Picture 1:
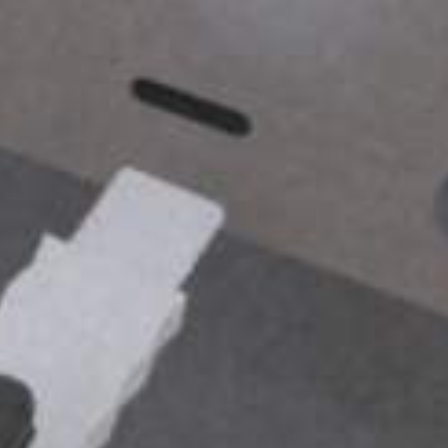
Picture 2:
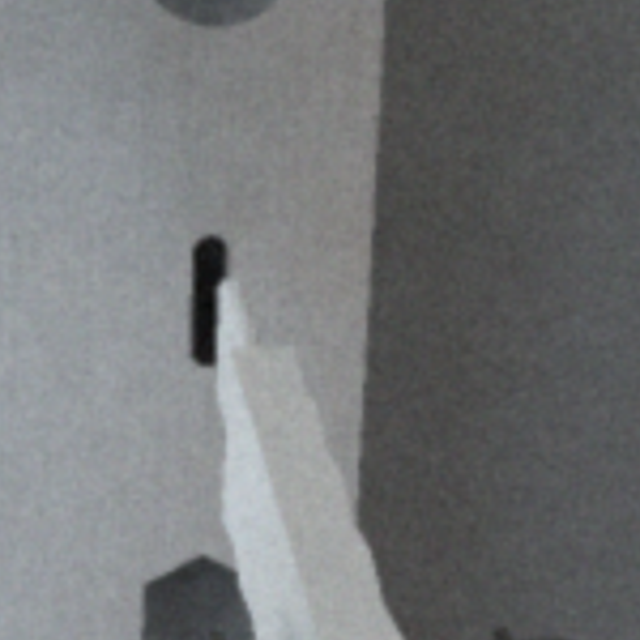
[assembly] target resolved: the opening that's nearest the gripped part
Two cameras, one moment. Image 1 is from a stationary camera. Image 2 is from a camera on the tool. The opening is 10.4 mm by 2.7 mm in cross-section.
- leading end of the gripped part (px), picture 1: [173, 192]
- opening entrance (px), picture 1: [190, 107]
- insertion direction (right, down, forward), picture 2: [-0.02, -0.32, 0.95]
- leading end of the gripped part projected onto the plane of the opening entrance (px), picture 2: [210, 272]

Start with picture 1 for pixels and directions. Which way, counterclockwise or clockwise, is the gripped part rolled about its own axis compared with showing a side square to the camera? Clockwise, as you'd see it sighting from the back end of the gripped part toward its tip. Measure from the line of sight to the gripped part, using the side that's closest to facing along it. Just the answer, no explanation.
counterclockwise

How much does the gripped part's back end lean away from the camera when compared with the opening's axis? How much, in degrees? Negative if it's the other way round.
3

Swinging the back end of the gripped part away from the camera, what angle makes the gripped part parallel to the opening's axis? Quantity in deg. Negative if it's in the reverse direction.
-3
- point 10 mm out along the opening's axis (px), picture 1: [149, 175]
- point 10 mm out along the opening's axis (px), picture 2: [224, 363]
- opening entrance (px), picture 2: [209, 302]

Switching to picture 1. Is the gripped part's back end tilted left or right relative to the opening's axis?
left

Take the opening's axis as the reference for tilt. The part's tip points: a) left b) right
b
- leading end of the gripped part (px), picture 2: [228, 337]
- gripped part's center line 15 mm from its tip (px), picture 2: [265, 460]
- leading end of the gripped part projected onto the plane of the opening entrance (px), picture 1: [216, 117]

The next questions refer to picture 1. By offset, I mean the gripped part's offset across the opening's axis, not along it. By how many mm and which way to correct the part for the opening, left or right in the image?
2.3 mm left
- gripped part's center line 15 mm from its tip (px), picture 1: [97, 303]

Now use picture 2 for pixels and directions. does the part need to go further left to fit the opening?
yes

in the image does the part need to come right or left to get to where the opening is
left
